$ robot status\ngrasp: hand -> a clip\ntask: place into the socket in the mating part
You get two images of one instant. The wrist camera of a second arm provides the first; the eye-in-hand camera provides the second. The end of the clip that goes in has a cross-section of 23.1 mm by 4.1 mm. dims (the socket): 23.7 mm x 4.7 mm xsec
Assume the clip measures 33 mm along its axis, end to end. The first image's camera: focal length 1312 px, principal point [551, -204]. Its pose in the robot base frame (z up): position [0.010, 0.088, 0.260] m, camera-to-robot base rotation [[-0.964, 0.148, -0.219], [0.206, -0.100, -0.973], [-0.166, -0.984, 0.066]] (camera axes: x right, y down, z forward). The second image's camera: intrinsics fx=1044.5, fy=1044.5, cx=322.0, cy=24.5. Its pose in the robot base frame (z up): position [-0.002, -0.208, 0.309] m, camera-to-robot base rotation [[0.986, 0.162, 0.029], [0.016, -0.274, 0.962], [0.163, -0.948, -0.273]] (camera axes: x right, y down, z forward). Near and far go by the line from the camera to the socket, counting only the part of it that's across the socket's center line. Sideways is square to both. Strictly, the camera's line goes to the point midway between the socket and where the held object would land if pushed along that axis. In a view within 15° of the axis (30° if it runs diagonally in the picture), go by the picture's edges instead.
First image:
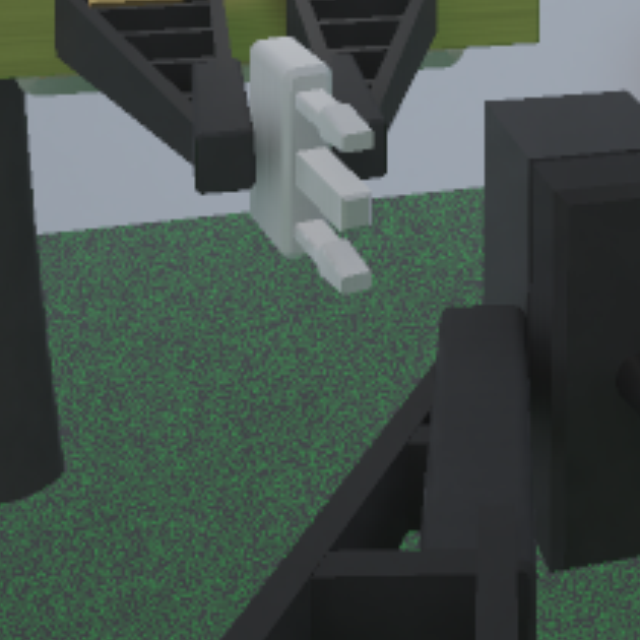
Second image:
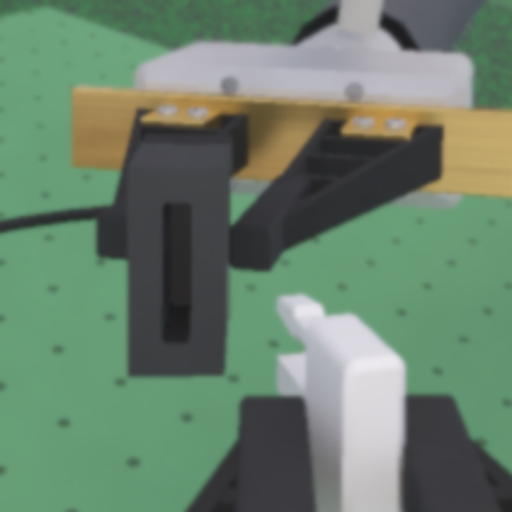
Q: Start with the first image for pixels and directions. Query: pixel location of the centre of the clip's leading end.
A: [357, 212]
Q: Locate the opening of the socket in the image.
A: [554, 253]
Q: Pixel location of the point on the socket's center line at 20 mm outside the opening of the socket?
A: [509, 187]
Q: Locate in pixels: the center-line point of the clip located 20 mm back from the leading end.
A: [301, 156]
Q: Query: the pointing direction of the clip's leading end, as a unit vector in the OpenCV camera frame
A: [0.51, 0.12, -0.85]
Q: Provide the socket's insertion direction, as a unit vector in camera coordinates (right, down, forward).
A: [0.28, 0.07, -0.96]
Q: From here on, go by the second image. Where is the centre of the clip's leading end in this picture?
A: [290, 369]
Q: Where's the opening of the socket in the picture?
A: [176, 273]
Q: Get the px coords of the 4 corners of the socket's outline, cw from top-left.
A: [162, 202], [192, 202], [190, 343], [161, 343]
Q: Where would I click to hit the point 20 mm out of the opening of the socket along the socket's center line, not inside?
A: [166, 321]
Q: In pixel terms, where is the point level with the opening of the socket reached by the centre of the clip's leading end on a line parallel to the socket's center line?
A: [285, 298]
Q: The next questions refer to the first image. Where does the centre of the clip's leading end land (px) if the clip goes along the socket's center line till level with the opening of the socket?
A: [392, 309]
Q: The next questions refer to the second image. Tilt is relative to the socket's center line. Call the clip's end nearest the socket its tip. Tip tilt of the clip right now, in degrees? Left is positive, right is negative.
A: +14°
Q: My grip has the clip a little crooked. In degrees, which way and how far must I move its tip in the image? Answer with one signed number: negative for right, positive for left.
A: -14°
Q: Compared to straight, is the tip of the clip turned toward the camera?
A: No
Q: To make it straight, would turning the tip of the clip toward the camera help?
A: Yes
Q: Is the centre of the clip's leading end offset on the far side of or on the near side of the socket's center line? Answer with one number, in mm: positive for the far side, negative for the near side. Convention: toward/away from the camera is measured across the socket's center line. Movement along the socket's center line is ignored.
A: 3
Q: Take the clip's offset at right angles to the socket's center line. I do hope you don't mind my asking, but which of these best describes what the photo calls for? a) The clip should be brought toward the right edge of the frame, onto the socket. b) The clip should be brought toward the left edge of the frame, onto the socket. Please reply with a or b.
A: b
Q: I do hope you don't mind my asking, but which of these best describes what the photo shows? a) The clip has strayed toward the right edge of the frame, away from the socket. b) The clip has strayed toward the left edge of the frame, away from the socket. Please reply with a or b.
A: a
